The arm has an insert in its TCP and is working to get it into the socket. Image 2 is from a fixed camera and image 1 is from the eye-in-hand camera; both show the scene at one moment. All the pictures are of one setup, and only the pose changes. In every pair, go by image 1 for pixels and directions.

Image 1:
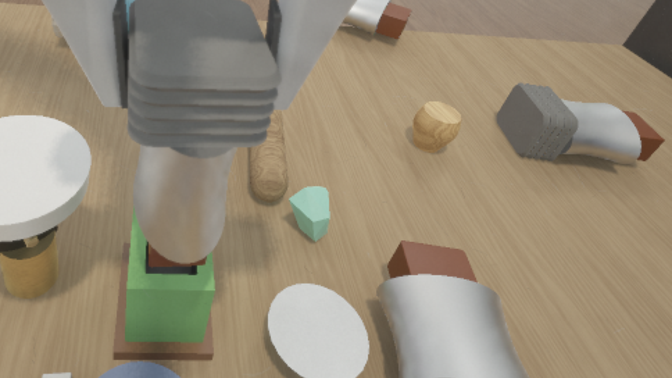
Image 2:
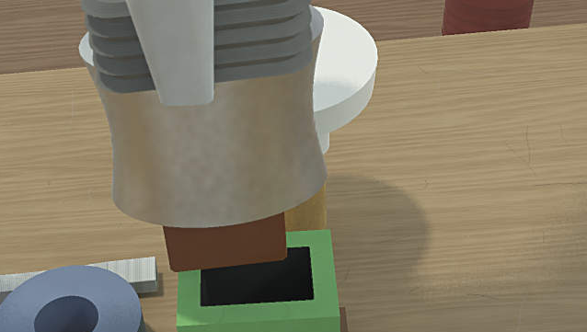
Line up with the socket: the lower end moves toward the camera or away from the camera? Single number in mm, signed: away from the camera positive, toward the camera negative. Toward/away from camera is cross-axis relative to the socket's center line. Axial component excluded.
+7.0

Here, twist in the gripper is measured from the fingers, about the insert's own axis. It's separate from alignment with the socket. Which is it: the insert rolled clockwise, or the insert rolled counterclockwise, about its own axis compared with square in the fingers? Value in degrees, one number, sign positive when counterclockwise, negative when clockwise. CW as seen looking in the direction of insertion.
+7
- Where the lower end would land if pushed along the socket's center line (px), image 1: (171, 254)

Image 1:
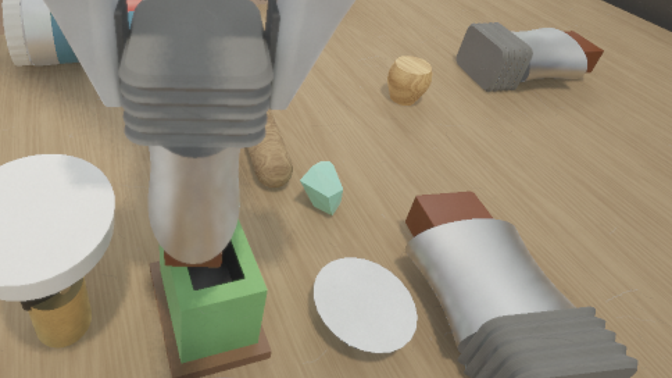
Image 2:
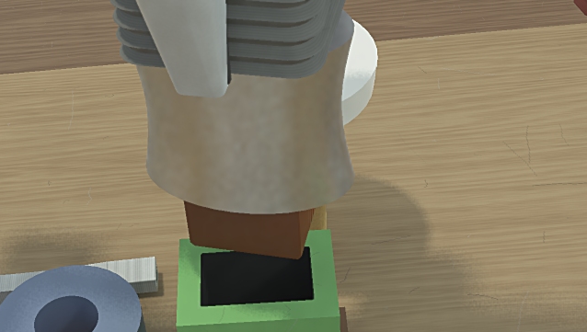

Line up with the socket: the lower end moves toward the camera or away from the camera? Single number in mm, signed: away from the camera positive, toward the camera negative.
+1.5

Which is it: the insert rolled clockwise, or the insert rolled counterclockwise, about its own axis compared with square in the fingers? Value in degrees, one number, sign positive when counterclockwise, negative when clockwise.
0

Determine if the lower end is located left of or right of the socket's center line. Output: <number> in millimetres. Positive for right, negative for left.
-6.3
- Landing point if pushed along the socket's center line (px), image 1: (192, 252)

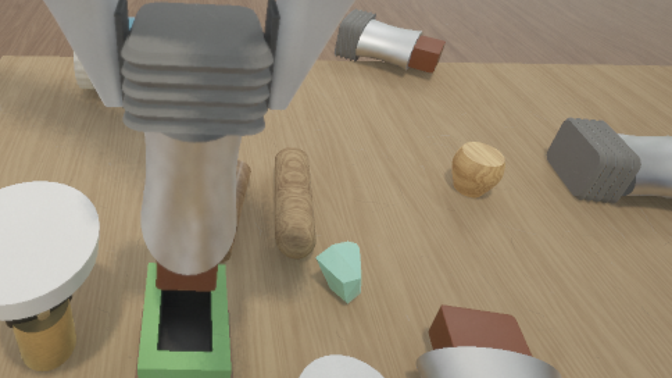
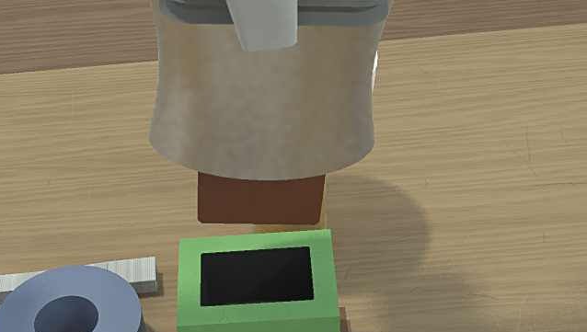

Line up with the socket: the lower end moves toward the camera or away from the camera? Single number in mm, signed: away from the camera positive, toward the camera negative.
-2.3

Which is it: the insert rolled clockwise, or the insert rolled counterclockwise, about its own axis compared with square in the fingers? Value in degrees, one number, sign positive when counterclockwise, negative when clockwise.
0

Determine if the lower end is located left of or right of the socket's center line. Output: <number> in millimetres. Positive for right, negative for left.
-0.1
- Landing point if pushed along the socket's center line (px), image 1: (185, 305)
